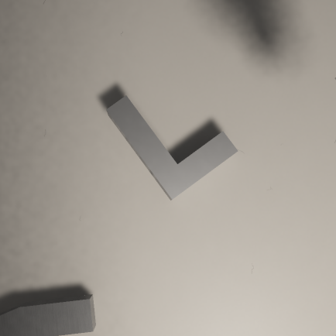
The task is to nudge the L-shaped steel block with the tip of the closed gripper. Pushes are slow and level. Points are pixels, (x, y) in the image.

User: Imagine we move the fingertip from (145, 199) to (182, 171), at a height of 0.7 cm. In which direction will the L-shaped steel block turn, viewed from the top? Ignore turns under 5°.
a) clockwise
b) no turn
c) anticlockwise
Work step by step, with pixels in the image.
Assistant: In the image, it goes mostly right.
The center of mass is at (168, 152).
The push's line passes below the center of mass.
Pushing right, below the center of mass, turns it counterclockwise.
Answer: c
